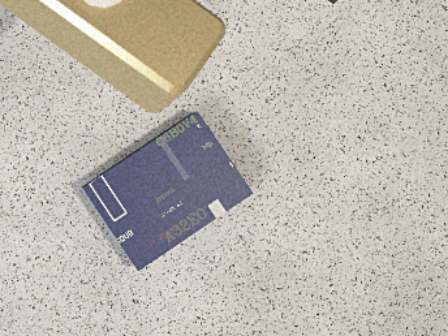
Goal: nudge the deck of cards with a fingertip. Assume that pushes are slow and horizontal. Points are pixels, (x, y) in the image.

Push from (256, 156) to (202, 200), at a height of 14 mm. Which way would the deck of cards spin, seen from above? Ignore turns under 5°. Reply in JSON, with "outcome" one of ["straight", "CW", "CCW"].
{"outcome": "CW"}

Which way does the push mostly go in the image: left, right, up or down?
left
